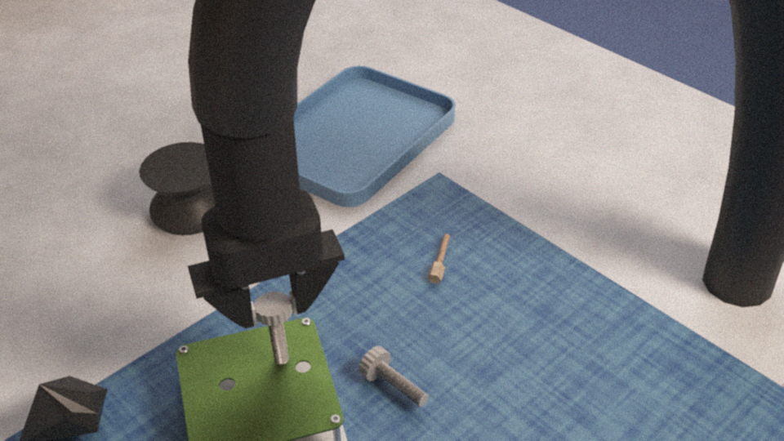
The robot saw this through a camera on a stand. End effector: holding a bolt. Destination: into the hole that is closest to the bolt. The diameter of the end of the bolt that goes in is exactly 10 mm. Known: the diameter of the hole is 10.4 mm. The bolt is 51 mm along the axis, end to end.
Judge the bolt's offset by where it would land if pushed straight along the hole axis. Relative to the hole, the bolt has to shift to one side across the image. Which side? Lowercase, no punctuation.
right
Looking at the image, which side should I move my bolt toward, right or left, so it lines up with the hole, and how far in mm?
Right, 13 mm
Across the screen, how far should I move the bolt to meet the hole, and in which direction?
13 mm to the right
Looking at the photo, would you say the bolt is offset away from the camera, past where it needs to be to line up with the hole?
Yes
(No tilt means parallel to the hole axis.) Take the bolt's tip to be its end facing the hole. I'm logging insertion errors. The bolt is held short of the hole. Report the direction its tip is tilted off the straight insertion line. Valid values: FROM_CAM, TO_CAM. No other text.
TO_CAM
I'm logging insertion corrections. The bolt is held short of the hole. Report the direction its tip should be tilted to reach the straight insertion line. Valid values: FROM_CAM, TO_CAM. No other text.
FROM_CAM
